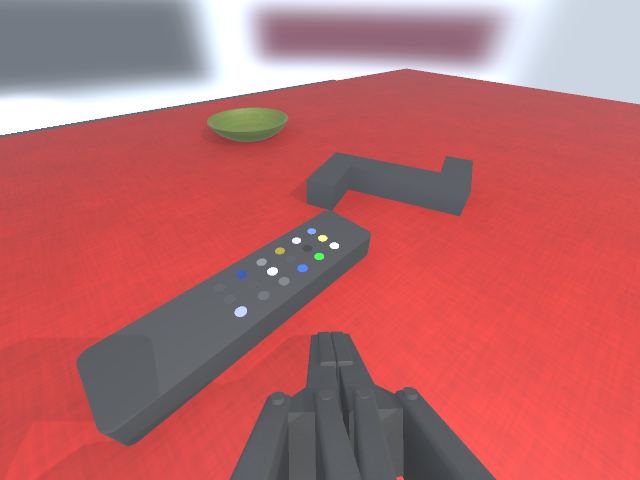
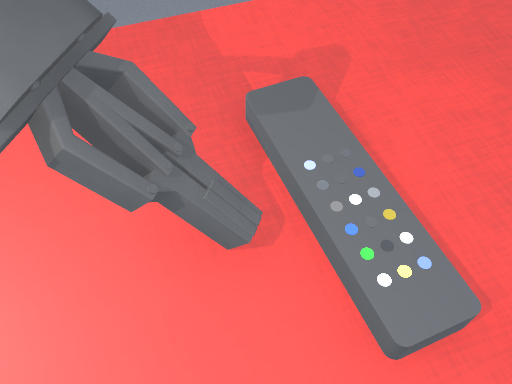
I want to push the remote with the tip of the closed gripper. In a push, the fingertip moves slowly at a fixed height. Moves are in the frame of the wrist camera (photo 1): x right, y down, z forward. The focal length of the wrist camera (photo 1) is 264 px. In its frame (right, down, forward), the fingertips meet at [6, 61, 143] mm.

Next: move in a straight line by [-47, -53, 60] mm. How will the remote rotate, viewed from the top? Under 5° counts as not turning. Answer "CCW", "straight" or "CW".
CCW
